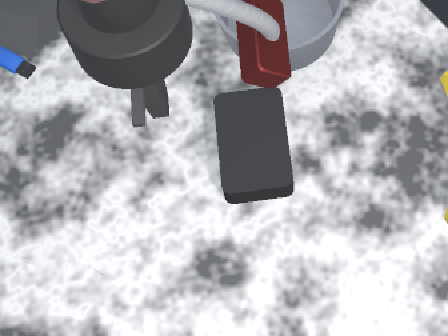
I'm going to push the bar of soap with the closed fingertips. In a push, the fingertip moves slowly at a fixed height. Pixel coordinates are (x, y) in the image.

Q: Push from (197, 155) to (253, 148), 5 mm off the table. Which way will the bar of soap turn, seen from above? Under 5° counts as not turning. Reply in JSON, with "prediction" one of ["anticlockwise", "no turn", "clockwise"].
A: {"prediction": "no turn"}
